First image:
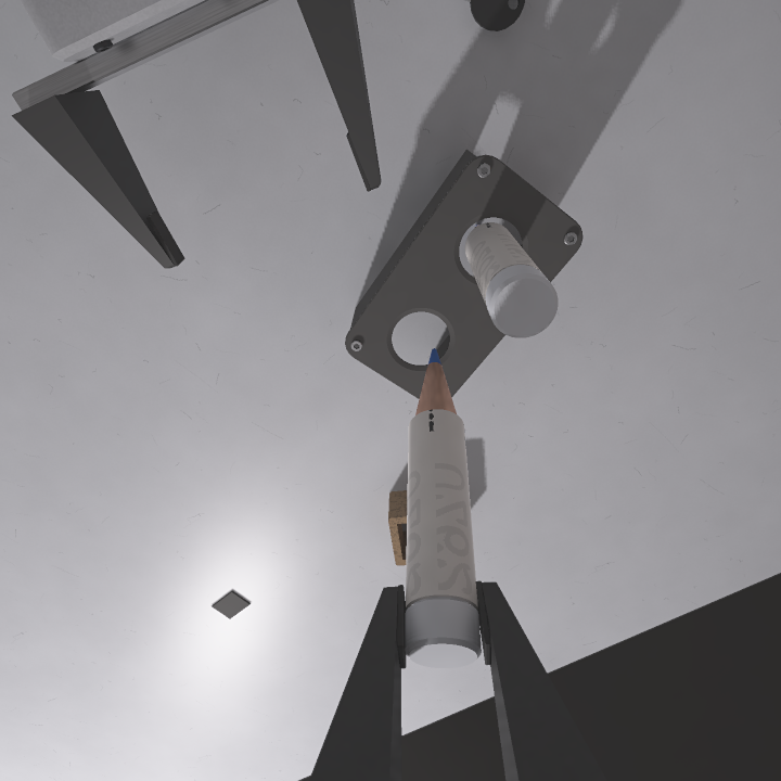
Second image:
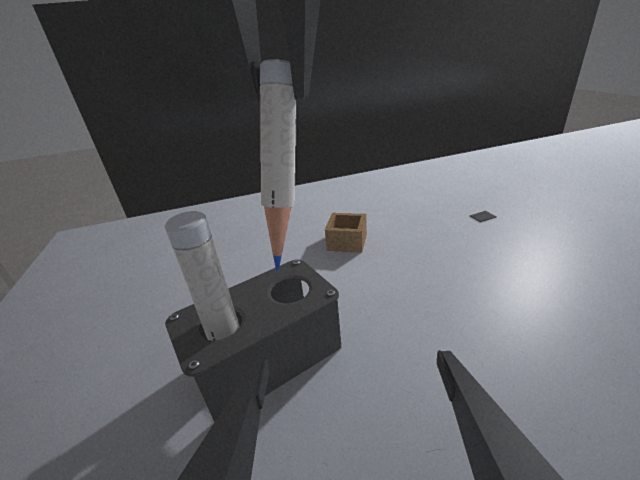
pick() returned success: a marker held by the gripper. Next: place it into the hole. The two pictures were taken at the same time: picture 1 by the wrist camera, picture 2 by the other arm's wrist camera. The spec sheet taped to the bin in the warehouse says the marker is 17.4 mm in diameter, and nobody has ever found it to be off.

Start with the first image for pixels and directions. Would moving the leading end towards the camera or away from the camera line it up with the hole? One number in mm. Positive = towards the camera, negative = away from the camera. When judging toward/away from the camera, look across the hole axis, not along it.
-1.7
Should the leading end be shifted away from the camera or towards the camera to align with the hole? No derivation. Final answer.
Away
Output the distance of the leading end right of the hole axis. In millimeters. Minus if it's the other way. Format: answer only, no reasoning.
4.6
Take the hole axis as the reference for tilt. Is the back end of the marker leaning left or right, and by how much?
Left, 3°
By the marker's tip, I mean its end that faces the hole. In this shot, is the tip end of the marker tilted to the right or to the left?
It's tilted to the right.
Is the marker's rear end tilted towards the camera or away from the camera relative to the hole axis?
Away
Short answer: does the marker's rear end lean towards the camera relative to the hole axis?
No
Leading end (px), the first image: x=434, y=350
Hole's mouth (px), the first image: x=420, y=340
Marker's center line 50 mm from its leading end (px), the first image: x=437, y=461
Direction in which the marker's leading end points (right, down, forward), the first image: [0.04, -0.71, 0.70]
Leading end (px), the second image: x=277, y=270
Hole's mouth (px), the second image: x=289, y=289
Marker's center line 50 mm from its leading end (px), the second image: x=277, y=179
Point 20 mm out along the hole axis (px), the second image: x=284, y=261
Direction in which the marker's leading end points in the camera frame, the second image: [-0.04, 0.97, 0.26]
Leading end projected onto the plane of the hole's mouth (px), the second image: x=281, y=290
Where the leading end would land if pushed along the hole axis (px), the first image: x=432, y=335
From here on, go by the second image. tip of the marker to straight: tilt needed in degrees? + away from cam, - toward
+15°
